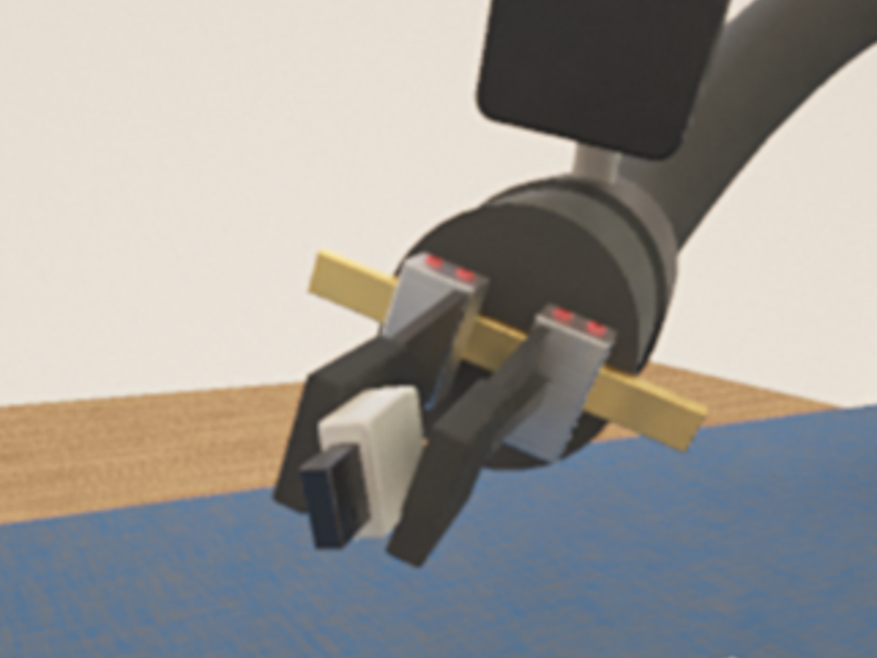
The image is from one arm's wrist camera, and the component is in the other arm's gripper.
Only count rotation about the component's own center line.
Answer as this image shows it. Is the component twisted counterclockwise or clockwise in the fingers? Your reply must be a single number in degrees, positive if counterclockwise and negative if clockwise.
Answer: 27.9

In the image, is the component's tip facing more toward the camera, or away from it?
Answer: toward
